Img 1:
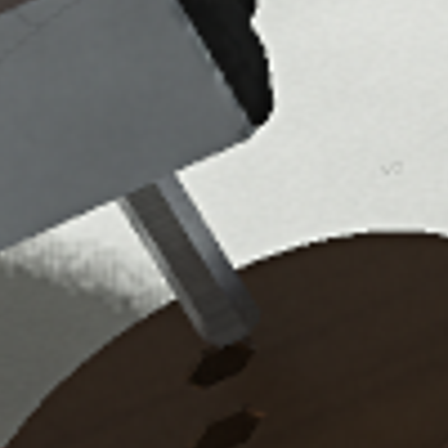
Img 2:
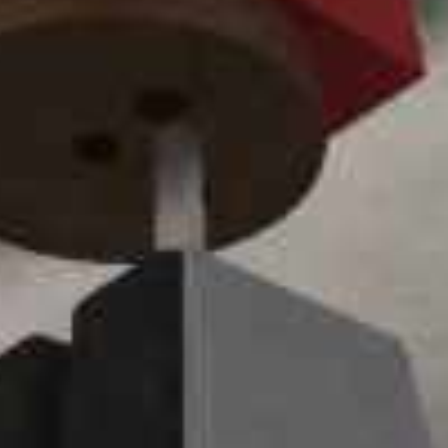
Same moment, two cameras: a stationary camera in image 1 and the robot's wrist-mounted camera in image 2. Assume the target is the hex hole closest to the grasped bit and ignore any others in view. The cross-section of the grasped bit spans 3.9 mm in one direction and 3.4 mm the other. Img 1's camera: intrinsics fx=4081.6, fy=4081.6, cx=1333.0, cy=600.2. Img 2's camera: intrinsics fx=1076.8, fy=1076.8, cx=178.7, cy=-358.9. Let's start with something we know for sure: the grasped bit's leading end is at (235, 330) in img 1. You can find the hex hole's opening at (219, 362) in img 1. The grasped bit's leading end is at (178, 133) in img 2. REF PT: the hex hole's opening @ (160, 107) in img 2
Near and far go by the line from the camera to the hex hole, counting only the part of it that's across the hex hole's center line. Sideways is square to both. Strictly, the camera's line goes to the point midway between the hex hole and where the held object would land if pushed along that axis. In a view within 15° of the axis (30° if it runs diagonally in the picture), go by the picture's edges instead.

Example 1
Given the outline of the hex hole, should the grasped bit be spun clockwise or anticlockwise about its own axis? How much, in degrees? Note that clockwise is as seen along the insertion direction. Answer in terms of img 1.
Can't tell exactly from this view: somewhere between 6.0° clockwise and 25.0° anticlockwise. A closer look or another angle would help.

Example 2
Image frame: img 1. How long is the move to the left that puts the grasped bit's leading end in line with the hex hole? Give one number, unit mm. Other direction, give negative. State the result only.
2

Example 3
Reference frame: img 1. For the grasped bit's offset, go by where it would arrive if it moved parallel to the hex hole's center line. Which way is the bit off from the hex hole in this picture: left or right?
right
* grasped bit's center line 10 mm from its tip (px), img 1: (155, 202)
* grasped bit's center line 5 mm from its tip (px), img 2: (178, 193)
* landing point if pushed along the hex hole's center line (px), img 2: (178, 116)
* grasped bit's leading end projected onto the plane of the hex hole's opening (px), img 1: (247, 349)
